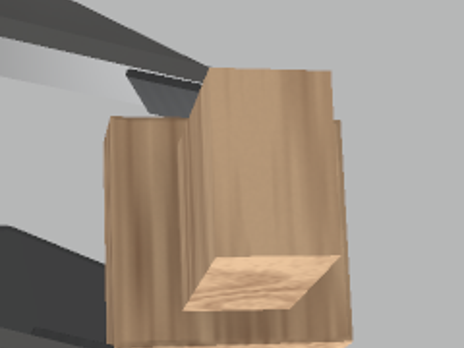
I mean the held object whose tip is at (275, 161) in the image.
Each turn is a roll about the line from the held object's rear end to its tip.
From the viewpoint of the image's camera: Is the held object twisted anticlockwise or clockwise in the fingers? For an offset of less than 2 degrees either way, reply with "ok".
anticlockwise

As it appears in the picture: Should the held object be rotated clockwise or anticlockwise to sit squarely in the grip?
clockwise
